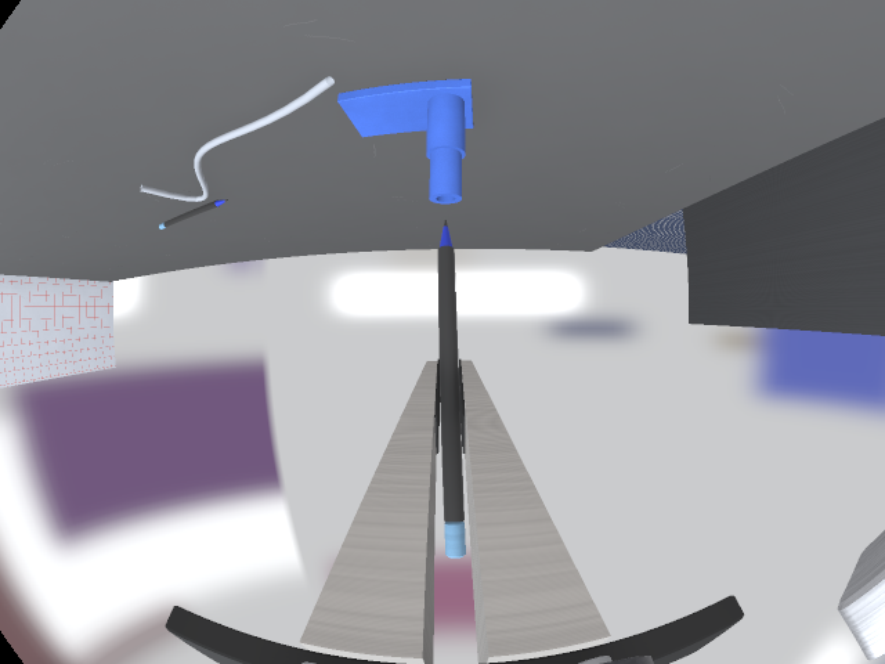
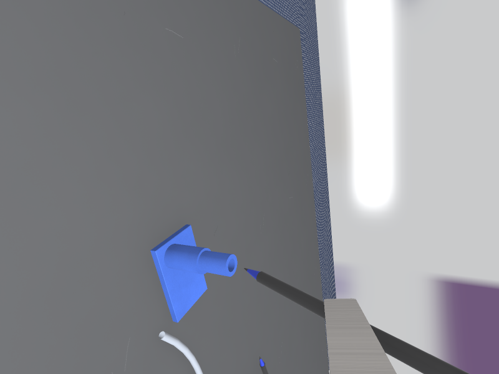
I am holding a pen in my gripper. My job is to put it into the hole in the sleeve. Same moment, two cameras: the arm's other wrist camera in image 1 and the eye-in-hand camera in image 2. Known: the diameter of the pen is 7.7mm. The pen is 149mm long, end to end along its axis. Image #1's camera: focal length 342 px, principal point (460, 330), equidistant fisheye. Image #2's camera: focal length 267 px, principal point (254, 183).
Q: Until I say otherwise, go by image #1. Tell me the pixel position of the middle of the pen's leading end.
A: (445, 220)
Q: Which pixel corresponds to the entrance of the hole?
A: (445, 198)
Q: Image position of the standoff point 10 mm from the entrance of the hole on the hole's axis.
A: (445, 217)
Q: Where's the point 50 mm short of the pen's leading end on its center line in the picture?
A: (447, 313)
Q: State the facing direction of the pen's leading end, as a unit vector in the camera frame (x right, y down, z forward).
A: [-0.04, -0.94, 0.35]
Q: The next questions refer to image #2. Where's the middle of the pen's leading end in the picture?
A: (244, 268)
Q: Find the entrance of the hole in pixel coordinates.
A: (231, 265)
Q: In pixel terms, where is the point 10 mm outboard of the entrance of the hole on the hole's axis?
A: (243, 267)
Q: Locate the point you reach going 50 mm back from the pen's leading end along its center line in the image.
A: (296, 295)
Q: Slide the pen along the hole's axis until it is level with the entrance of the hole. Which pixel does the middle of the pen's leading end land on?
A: (230, 266)
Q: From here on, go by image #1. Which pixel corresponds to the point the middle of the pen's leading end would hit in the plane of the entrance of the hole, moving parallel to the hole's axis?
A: (445, 198)
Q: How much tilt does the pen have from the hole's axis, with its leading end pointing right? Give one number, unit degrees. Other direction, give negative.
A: -1
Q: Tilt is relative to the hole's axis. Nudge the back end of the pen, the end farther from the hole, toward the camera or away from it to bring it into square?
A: Away from it
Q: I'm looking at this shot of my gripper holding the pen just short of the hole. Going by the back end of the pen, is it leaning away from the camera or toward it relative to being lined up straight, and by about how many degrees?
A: Toward the camera, 23°
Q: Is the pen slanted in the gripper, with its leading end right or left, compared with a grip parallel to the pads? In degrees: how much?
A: Left, 1°
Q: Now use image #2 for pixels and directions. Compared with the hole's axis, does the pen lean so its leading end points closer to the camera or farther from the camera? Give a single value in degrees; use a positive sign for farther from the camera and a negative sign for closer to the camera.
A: 20
